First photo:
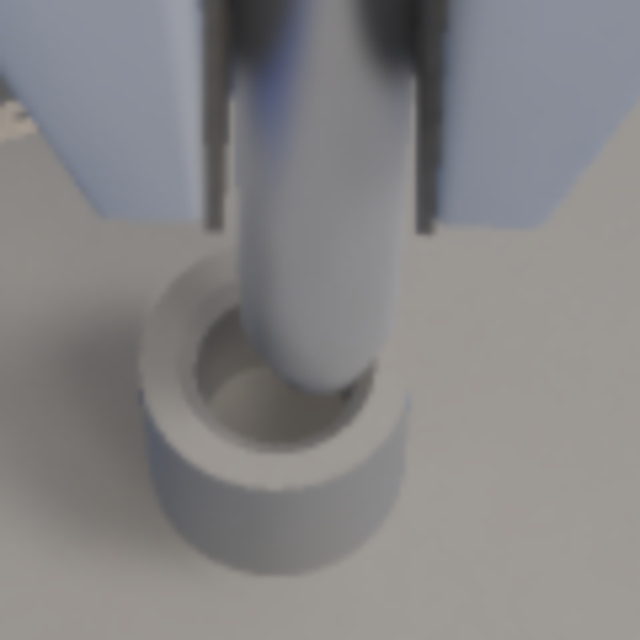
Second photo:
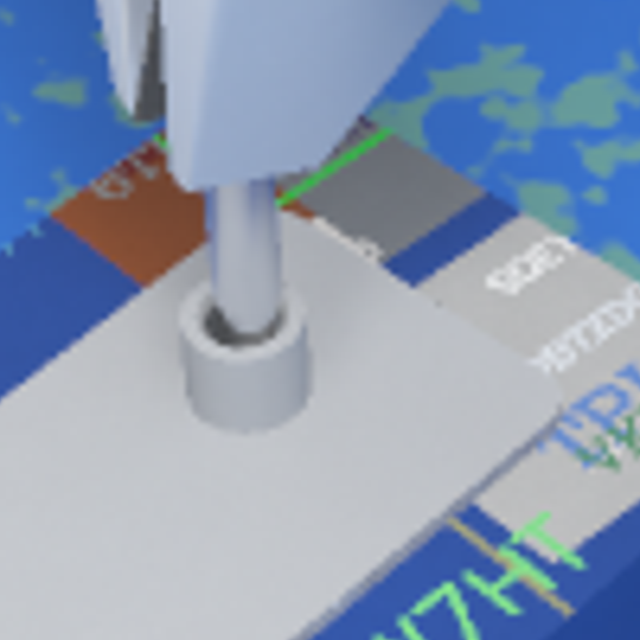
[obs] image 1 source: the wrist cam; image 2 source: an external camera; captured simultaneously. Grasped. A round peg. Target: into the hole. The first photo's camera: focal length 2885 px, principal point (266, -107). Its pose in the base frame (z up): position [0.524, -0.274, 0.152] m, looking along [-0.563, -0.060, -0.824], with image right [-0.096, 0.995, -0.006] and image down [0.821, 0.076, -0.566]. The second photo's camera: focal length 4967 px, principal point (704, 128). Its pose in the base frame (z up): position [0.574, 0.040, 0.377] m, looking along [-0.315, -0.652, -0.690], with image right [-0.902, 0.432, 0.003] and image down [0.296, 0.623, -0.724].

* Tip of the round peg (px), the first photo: (317, 346)
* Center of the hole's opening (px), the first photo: (276, 361)
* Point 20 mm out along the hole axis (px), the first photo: (274, 137)
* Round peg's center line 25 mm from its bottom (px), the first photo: (323, 50)
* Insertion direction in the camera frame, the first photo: [0.01, 0.57, 0.82]
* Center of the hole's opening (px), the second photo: (242, 315)
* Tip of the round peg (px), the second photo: (250, 316)
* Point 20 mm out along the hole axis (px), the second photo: (229, 166)
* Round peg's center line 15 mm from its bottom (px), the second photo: (240, 204)
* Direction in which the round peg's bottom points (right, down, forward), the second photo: [0.00, 0.72, 0.69]
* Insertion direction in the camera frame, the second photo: [0.00, 0.72, 0.69]
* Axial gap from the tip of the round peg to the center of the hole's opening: 2 mm
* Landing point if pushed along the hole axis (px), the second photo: (251, 327)
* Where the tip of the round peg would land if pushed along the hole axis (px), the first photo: (317, 361)
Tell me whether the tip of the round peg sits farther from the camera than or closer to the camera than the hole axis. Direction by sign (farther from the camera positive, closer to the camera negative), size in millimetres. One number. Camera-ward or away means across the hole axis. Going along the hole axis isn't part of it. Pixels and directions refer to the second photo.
-2
